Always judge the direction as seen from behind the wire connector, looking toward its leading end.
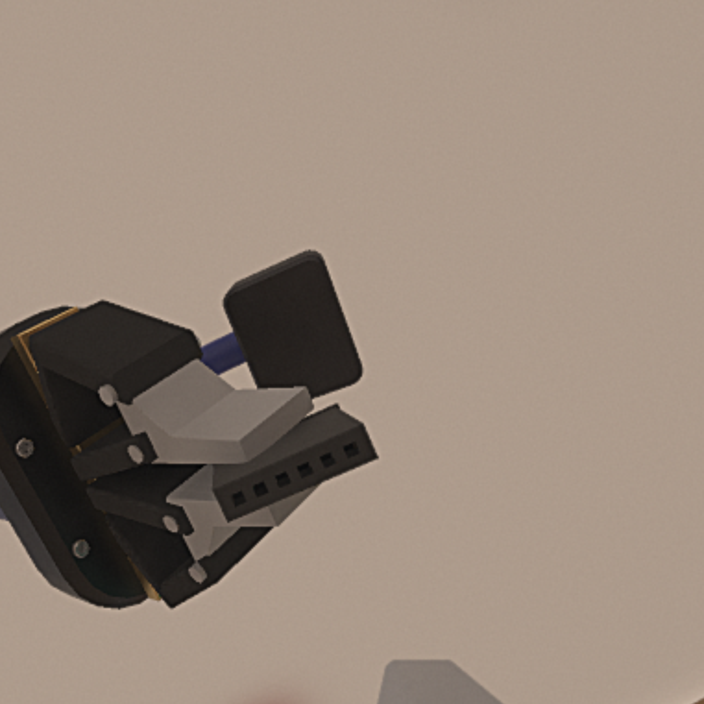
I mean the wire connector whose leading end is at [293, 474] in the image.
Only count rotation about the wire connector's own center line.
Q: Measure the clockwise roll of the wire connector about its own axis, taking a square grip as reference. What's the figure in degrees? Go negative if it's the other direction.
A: 2
